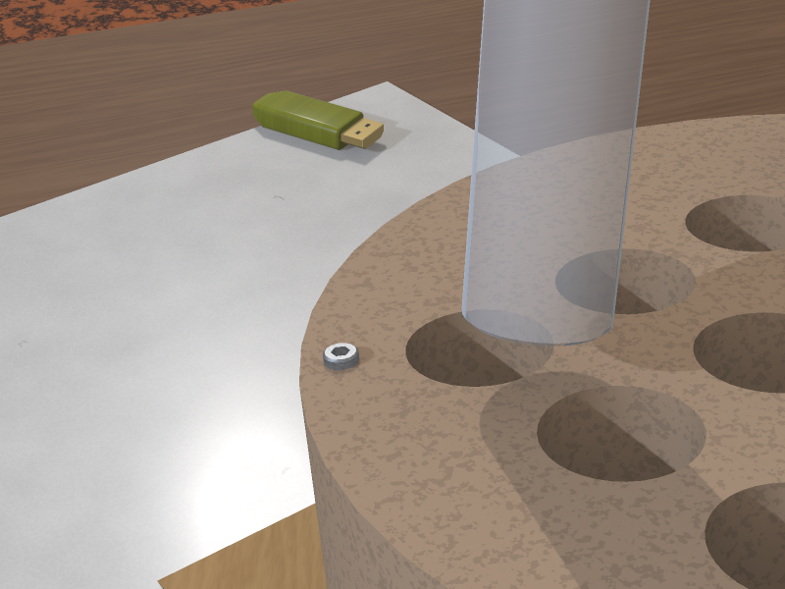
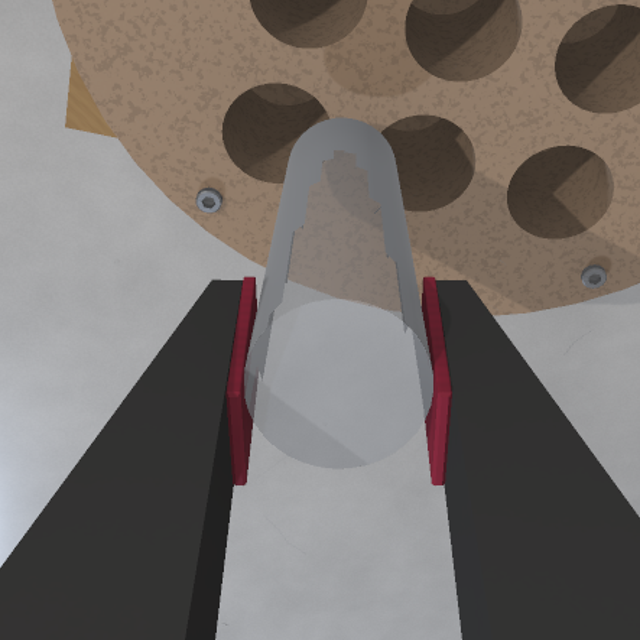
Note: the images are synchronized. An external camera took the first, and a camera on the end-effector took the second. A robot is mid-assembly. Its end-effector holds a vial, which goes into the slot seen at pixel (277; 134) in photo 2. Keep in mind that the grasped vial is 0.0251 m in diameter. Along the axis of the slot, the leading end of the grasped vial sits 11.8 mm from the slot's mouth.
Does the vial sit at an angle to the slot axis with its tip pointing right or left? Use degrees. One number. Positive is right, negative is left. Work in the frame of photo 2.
1

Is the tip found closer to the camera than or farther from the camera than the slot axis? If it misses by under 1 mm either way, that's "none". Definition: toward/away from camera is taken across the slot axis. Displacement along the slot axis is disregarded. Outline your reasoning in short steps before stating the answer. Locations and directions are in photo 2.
Photo 2: tip at (342, 170), slot at (277, 134)
Photo 1: tip at (536, 320), slot at (479, 346)
Let g be the gap along the axis, d the offset away from photo 2's camera, and s the offset to the right in photo 2
s ≈ 15.7 mm
In photo 2 it looks 6.1 mm out along the axis: 0.43 g + 0.9 d - 0.07 s = 6.1
In photo 1 it looks 3.7 mm out along the axis: 0.86 g - 0.37 d - 0.36 s = 3.7
Solving: g = 11.9 mm, d = 2.3 mm
Answer: Farther

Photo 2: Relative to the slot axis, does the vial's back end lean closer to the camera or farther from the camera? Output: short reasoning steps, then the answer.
Tip at (342, 170)
50 mm back along its center line: (340, 243)
If it were straight, that would be at (342, 291)
The difference has a component of 45.5 px closer to the camera
At about 4.5 px/mm, that's 45.5 / 4.5 = 10.1 mm
Its back end leans asin(10.1 / 50) = 12° that way, so its tip points farther from the camera
Answer: Closer
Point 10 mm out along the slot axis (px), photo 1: (476, 297)
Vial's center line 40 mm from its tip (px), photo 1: (558, 81)
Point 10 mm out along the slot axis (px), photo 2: (275, 153)
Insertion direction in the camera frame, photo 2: [-0.01, -0.52, 0.85]
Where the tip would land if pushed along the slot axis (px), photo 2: (342, 147)
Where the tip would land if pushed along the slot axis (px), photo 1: (538, 381)

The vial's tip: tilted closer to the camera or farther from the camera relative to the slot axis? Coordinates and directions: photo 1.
Closer

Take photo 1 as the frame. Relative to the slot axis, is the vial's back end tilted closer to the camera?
No
